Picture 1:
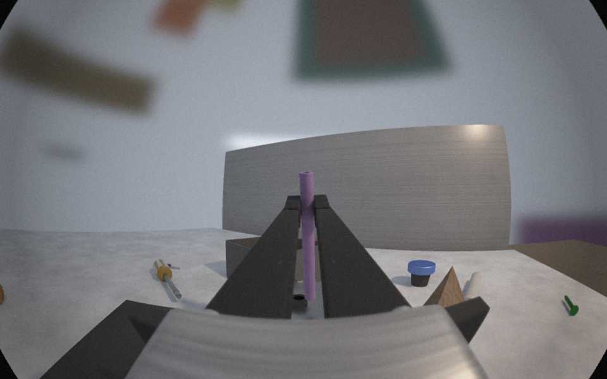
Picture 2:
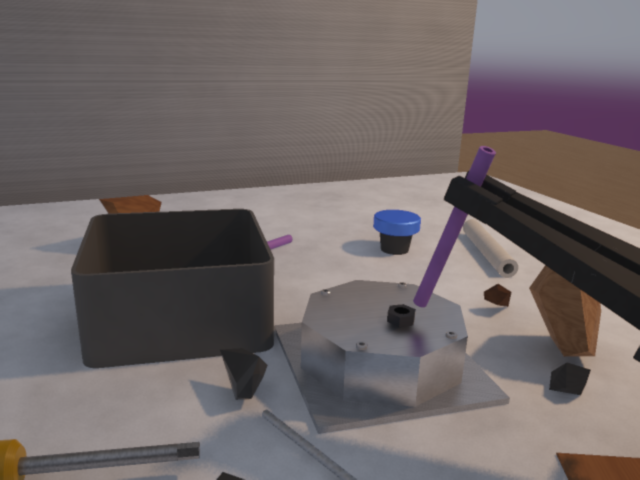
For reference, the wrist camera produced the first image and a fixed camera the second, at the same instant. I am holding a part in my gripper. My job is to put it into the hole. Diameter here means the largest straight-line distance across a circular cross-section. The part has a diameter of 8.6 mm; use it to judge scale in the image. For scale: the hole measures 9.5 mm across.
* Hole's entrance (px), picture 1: (298, 297)
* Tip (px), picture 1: (309, 297)
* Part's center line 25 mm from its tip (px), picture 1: (309, 273)
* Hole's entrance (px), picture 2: (401, 310)
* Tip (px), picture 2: (420, 302)
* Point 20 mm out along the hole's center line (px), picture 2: (404, 279)
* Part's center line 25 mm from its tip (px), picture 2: (434, 270)
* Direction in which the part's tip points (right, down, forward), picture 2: [-0.24, 0.80, 0.55]
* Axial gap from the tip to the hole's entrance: 4 mm
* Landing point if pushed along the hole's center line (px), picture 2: (419, 308)
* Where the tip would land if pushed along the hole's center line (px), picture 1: (309, 301)
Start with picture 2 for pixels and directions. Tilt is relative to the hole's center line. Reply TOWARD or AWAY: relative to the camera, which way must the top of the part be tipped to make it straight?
AWAY
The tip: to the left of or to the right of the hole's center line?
Right
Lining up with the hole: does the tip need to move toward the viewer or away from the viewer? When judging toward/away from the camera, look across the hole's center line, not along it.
Toward
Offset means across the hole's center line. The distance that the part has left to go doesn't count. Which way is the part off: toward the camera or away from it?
Away from the camera, 5 mm.
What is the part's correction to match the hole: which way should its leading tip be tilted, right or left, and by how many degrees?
Right, 14 degrees
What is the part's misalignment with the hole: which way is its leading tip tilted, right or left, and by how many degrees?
Left, 14 degrees
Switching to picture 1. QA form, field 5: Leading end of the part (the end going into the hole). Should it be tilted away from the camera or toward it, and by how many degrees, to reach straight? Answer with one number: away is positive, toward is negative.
-18°
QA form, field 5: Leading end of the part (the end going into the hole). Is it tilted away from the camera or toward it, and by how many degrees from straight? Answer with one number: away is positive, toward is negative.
18°
